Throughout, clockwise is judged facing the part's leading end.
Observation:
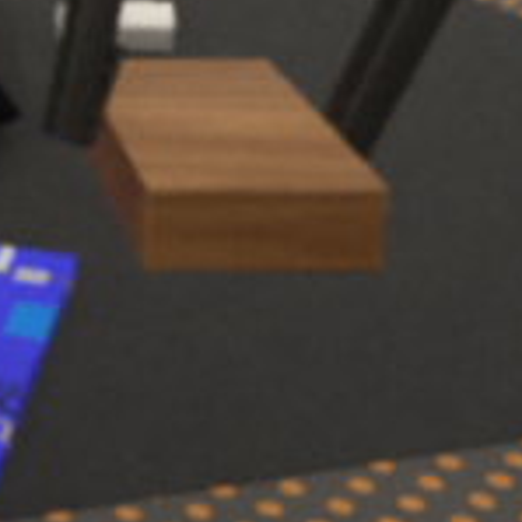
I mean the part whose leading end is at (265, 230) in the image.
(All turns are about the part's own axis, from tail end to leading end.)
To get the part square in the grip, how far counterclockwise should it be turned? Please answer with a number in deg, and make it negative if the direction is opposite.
-21.5

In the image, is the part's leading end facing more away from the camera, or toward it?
Toward
